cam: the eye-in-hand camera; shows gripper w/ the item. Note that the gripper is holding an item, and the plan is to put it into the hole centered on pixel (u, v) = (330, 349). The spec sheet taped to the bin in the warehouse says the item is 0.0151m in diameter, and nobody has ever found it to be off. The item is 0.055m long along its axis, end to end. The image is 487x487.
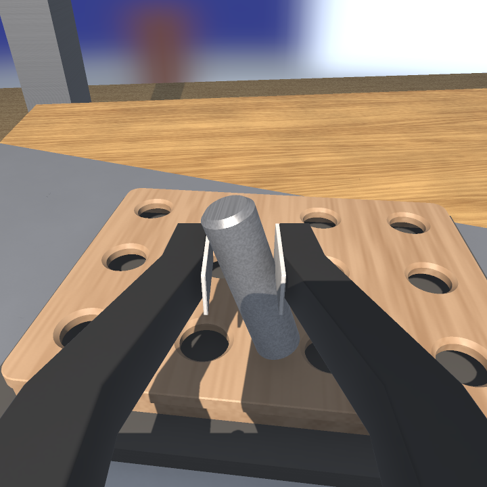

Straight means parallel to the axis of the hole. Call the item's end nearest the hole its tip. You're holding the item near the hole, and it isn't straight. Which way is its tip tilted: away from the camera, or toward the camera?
away
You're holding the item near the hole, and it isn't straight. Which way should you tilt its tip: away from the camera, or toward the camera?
toward
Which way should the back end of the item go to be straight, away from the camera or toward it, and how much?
Away from the camera, 4.2 degrees.
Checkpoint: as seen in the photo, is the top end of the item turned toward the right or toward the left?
left
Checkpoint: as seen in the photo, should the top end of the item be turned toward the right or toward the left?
right
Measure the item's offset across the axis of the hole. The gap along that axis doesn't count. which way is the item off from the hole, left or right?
left
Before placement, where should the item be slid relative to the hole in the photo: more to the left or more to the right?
It should be slid more to the right.
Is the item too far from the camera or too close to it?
Too close to the camera, by 6.6 mm.
